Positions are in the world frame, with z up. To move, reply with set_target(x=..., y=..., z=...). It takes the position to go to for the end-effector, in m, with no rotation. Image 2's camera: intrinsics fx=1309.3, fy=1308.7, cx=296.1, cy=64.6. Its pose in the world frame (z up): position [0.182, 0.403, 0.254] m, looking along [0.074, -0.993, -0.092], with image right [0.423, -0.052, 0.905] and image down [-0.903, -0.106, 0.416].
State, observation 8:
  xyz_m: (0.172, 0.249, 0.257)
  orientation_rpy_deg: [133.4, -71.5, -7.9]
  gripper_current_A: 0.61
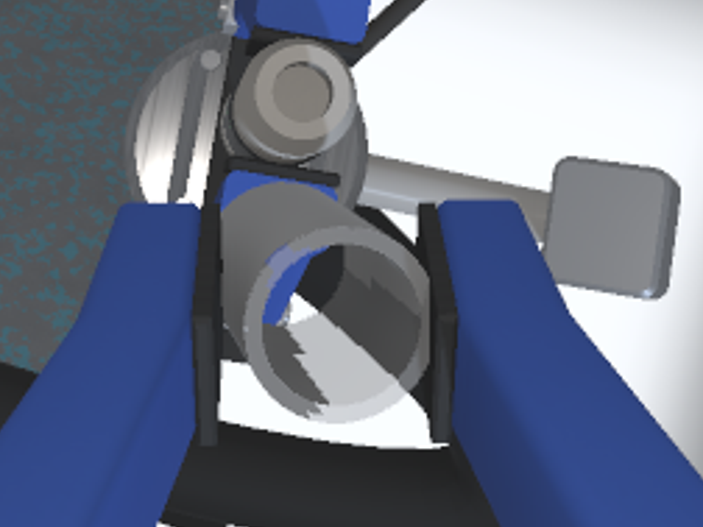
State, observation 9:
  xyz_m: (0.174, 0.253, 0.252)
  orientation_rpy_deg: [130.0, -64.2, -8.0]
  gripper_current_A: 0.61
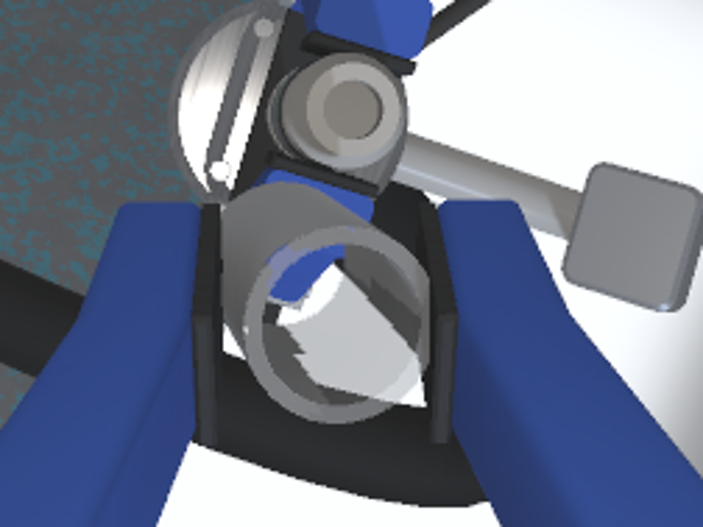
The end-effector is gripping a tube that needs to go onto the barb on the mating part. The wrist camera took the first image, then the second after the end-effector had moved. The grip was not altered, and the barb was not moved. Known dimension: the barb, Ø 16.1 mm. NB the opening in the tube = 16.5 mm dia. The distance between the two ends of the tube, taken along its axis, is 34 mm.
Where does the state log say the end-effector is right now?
(0.174, 0.253, 0.252)
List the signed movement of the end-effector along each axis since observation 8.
(0.002, 0.004, -0.005)
